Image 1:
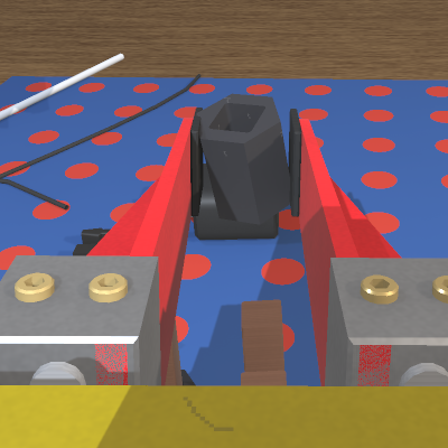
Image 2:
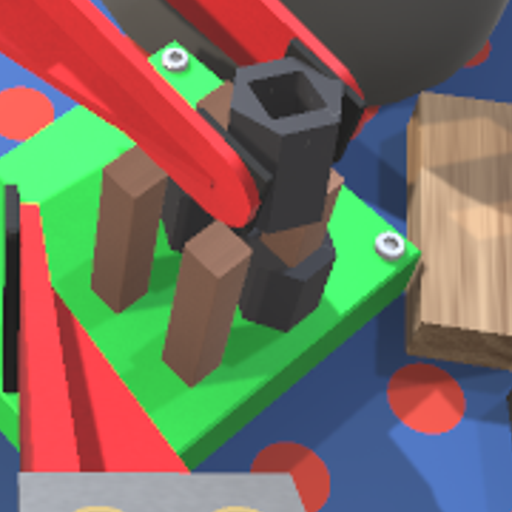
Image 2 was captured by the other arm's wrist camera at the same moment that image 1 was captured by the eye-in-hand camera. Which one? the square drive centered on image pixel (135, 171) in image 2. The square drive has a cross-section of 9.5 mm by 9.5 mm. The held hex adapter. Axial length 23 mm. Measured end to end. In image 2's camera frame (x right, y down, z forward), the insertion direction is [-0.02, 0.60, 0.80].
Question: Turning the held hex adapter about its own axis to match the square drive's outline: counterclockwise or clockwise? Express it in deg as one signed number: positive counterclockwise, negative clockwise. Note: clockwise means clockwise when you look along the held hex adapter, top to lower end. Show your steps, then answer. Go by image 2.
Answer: Across its lower end, its midline runs from (222, 206) to (322, 183)
Matched to the square drive, that would run from (234, 220) to (308, 170)
So it's rolled about 23° clockwise
=> 23
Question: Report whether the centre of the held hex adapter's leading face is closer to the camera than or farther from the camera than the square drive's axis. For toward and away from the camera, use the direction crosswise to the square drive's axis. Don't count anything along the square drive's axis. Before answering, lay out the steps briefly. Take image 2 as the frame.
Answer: Image 2: lower end at (272, 194), square drive at (135, 171)
Image 1: lower end at (253, 197), square drive at (263, 388)
Let g be the gap along the axis, d the offset away from image 2's camera, and s the offset to the right in image 2
s ≈ 25.3 mm
In image 2 it looks -0.7 mm out along the axis: 0.58 g + 0.81 d - 0.06 s = -0.7
In image 1 it looks 40.7 mm out along the axis: 0.72 g - 0.4 d + 0.57 s = 40.7
Solving: g = 26.5 mm, d = -18.0 mm
=> Closer
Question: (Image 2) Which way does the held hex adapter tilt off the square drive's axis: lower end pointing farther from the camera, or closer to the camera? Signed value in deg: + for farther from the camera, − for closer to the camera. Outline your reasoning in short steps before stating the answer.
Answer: Lower end at (272, 194)
20 mm back along its center line: (285, 106)
If it were straight, that would be at (292, 125)
The difference has a component of 18.2 px farther from the camera
At about 4.86 px/mm, that's 18.2 / 4.86 = 3.7 mm
Its top leans asin(3.7 / 20) = 11° that way, so its lower end points closer to the camera
=> -11
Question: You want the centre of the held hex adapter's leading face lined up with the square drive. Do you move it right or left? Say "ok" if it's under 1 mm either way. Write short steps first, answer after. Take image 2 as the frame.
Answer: Lower end at (272, 194), square drive at (135, 171)
Gap along the axis ≈ 26.8 mm
Pushed straight on, it lands at (249, 274)
Its miss has a component of 132.8 px right
Scale that way ≈ 5.26 px/mm
Offset = 132.8 / 5.26 = 25.2 mm
=> Left
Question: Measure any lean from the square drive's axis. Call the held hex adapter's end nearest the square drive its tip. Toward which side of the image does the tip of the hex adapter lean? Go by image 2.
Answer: Right
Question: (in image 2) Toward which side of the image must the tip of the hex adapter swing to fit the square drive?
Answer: Left
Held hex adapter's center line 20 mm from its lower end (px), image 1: (239, 127)
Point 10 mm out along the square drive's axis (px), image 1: (261, 349)
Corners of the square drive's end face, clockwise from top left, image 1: (240, 372), (285, 370), (288, 405), (240, 407)
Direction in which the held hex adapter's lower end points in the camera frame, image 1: [0.15, 0.85, 0.51]
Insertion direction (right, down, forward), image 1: [0.05, 0.93, 0.36]
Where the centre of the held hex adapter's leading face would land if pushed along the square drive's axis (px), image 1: (259, 292)
